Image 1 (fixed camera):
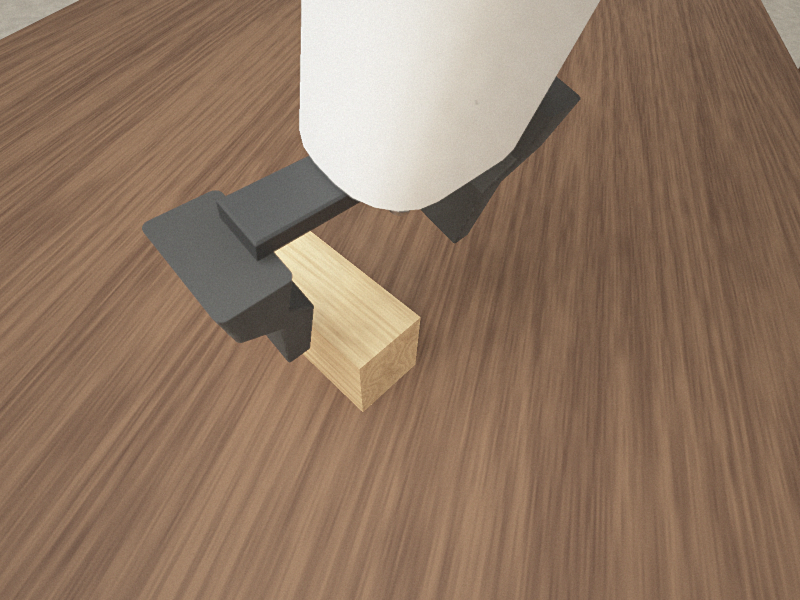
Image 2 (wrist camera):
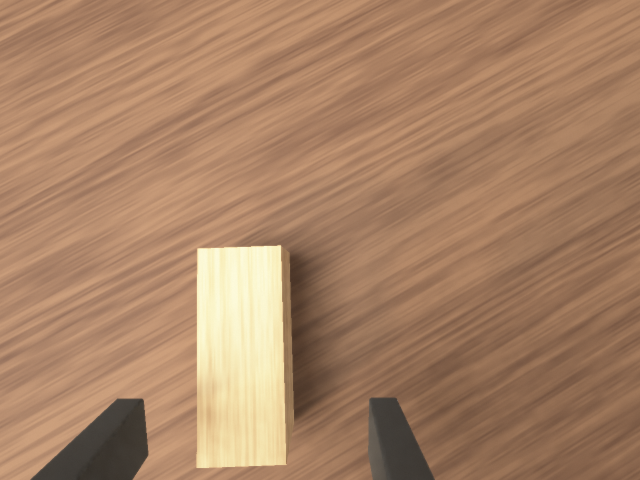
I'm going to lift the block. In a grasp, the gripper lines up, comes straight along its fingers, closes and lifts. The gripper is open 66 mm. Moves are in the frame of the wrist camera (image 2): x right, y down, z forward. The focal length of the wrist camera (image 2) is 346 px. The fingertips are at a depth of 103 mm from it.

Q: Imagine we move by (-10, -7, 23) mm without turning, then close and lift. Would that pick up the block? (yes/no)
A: yes
